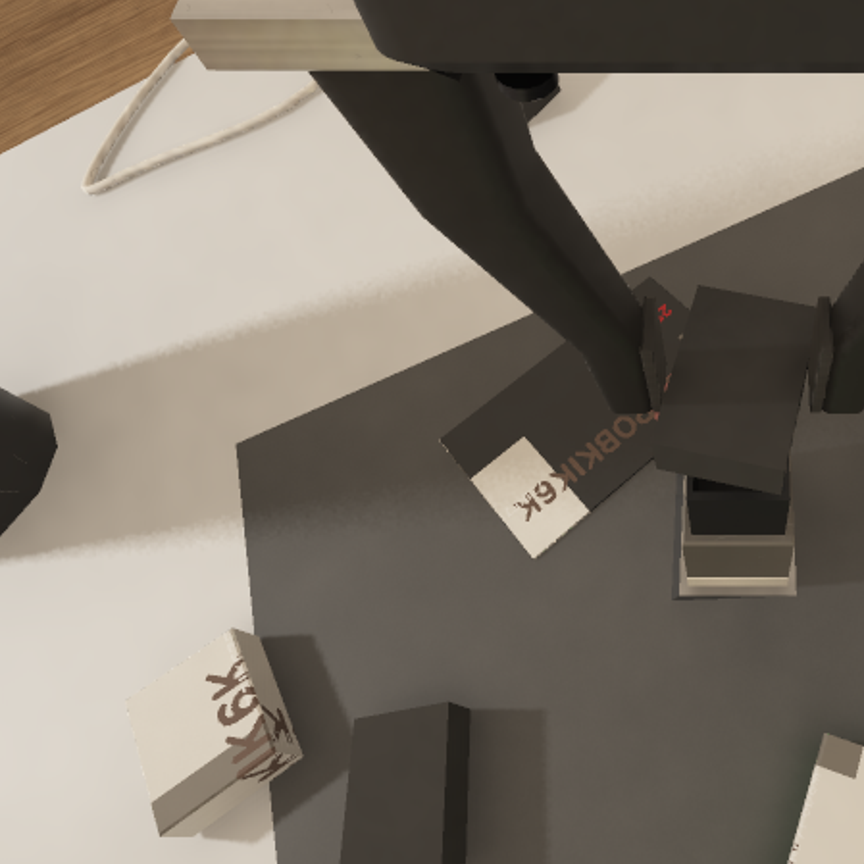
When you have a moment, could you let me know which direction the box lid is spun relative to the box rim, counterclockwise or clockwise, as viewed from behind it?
Clockwise
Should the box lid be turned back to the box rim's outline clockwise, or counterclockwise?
counterclockwise
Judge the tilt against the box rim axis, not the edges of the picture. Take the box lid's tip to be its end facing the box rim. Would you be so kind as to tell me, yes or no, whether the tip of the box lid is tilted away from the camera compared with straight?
Yes
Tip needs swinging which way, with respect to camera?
Toward the camera.
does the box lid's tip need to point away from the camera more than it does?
no
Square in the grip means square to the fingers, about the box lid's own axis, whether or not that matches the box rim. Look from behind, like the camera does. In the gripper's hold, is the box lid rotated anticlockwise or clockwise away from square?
It's rotated clockwise by 13 degrees.
